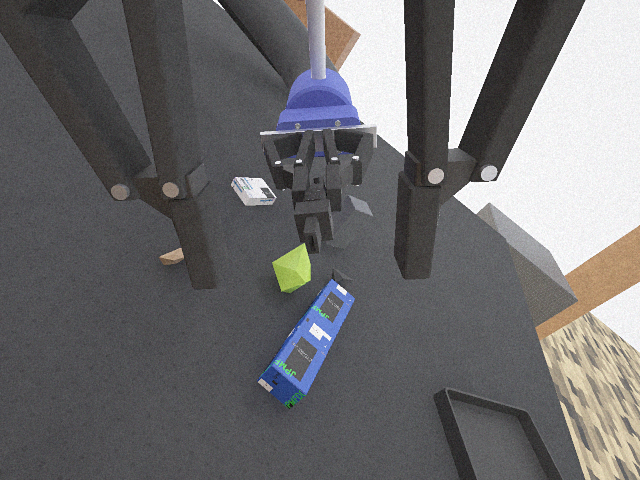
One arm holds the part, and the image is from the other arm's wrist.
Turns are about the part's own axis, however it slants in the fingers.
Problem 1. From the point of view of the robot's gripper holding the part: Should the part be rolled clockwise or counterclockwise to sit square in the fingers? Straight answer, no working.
Counterclockwise
